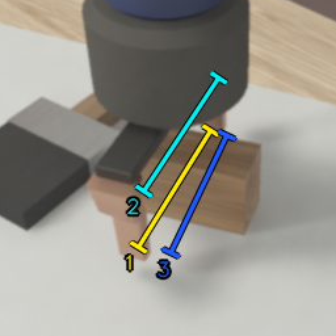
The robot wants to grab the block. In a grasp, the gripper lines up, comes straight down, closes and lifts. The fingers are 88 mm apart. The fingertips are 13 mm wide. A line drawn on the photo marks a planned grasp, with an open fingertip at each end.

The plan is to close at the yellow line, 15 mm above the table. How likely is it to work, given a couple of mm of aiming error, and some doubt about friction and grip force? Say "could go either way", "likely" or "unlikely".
likely
